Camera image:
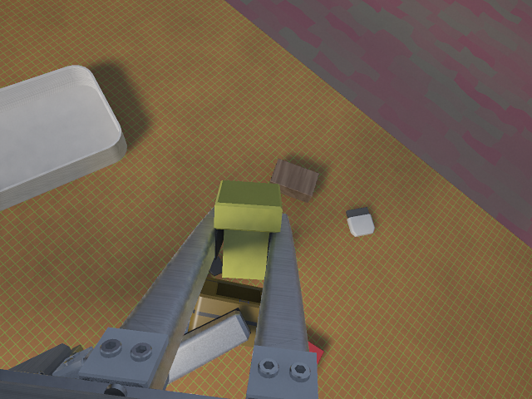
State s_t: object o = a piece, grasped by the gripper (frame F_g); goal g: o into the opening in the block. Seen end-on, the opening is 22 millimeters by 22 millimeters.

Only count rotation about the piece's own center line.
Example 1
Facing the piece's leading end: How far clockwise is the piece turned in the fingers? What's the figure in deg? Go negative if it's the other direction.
6
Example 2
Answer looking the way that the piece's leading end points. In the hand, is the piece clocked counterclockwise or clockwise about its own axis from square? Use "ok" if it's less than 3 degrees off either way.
Counterclockwise
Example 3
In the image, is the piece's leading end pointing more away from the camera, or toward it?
Away
